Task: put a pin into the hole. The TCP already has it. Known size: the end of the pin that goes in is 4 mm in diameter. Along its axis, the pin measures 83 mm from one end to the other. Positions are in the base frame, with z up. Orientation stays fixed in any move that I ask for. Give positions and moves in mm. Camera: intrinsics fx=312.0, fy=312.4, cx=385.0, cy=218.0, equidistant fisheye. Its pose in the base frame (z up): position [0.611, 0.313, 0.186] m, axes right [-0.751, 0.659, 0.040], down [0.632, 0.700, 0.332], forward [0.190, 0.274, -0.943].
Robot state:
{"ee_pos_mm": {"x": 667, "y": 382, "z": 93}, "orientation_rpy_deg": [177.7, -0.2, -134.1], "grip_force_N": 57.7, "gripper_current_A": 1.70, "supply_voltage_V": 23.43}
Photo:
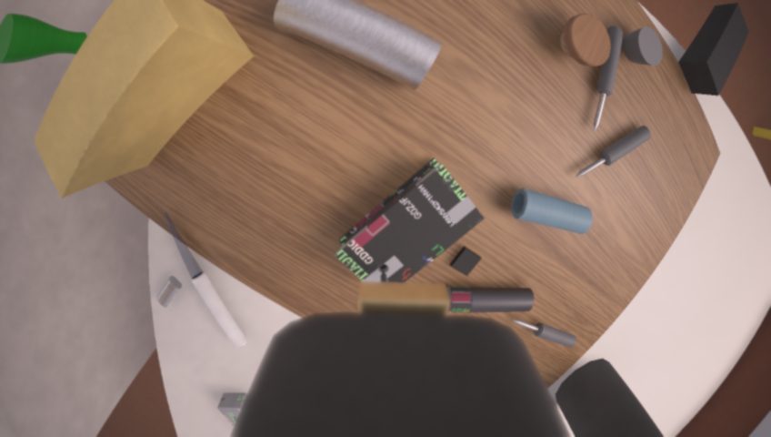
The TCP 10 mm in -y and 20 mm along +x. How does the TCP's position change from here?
{"x": 20, "y": -10, "z": 0}
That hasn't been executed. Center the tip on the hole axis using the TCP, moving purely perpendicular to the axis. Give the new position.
{"x": 667, "y": 381, "z": 93}
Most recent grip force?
57.7 N
